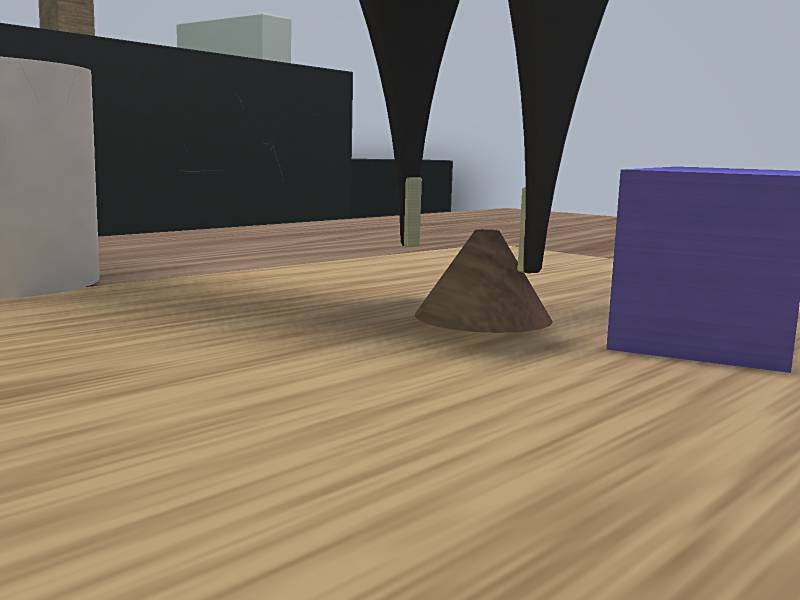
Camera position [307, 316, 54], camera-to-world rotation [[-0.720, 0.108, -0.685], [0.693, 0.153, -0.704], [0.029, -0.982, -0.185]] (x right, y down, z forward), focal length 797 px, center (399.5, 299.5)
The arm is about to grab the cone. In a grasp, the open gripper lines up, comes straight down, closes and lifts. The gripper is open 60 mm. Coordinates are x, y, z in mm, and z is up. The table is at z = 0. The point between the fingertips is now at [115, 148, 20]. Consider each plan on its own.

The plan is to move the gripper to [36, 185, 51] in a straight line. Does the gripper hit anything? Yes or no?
Yes

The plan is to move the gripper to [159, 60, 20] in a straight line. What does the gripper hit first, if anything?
Nothing
